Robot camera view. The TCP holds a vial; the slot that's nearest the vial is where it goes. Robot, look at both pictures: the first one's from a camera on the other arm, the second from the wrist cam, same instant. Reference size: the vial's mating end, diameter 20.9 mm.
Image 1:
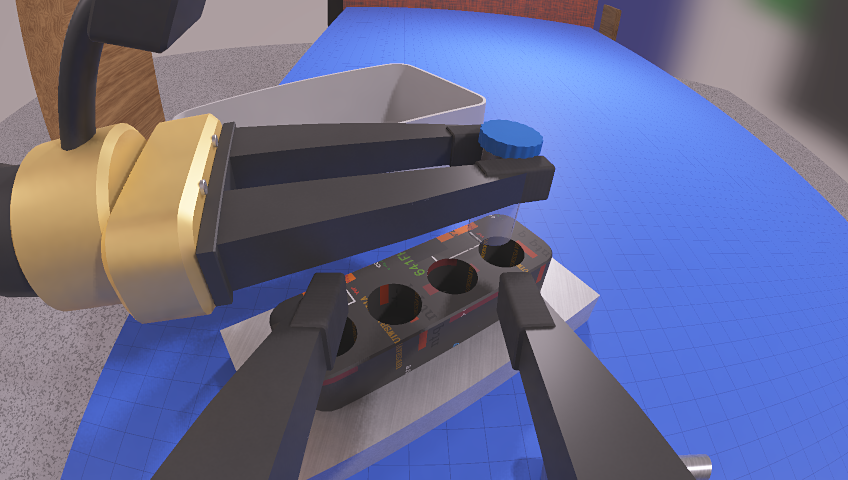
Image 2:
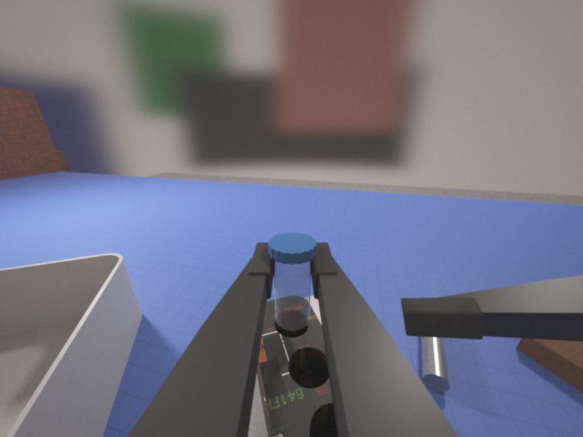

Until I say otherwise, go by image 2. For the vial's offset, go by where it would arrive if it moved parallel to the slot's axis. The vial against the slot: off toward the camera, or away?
toward the camera
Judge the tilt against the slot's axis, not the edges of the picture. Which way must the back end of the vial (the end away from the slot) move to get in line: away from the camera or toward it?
Toward it
